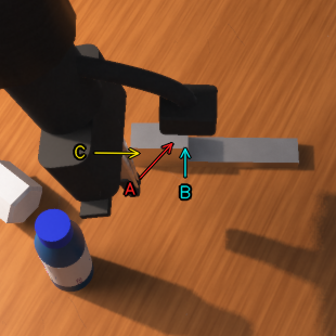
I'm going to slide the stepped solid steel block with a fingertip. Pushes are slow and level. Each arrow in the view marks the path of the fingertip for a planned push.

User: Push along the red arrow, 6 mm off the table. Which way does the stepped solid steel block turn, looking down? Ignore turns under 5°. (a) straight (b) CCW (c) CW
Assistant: c
